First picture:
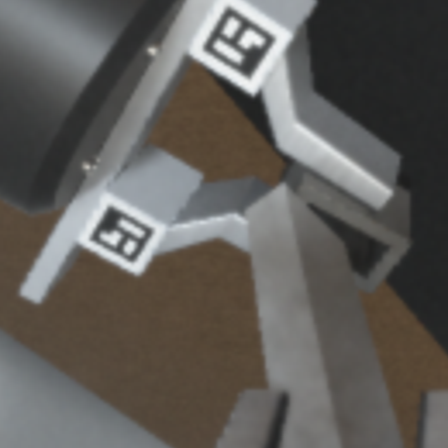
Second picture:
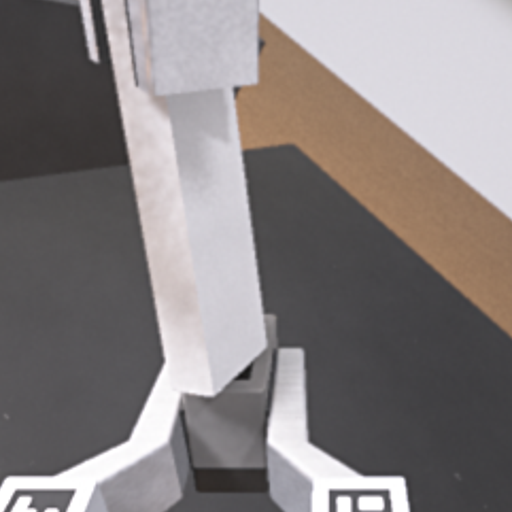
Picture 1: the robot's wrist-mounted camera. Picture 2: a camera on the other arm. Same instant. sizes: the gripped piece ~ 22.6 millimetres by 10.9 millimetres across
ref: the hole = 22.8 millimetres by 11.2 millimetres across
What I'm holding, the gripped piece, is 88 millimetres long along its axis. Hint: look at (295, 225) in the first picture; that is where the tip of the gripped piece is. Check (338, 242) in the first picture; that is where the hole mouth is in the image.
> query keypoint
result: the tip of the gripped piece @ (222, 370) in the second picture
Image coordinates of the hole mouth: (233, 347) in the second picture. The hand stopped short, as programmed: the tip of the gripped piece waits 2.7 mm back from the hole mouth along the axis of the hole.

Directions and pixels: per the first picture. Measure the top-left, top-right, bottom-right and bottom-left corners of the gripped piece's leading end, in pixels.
(250, 208), (282, 185), (337, 240), (307, 262)
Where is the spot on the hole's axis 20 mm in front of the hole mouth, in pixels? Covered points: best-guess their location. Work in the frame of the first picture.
(332, 292)
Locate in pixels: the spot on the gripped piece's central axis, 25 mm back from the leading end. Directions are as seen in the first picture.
(309, 290)
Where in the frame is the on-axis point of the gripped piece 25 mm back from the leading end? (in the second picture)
(206, 265)
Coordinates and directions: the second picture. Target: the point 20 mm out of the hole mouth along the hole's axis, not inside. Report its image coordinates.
(227, 278)
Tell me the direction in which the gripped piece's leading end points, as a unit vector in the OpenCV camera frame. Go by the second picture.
[0.10, 0.98, 0.20]
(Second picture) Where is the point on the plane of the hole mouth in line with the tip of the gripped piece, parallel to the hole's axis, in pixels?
(223, 379)
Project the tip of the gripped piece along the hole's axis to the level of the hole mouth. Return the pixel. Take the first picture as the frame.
(296, 218)
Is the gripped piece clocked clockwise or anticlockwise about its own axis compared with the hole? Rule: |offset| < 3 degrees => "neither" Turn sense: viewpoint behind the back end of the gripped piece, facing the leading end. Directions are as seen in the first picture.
Clockwise
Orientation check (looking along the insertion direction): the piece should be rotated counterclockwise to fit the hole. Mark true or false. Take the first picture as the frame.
True
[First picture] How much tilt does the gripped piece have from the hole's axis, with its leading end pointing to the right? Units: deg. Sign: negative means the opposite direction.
-13
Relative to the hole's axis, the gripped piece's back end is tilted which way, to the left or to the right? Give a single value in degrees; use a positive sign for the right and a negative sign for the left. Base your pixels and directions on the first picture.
13
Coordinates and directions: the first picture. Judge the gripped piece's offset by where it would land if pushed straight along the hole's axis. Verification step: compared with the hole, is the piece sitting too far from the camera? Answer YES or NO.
NO
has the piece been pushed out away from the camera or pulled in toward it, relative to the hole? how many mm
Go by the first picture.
pulled in toward the camera, 4.8 mm
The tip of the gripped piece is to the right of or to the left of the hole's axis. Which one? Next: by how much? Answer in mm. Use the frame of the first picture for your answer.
10.5 mm left
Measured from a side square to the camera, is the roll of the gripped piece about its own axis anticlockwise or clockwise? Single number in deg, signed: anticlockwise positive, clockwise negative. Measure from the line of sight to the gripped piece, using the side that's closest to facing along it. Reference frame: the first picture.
28
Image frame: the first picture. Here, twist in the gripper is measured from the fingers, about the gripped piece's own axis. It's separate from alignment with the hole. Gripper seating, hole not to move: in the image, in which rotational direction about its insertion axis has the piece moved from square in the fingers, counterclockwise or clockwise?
Counterclockwise
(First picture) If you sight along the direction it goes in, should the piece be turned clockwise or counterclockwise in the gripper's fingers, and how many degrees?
Clockwise, 31 degrees
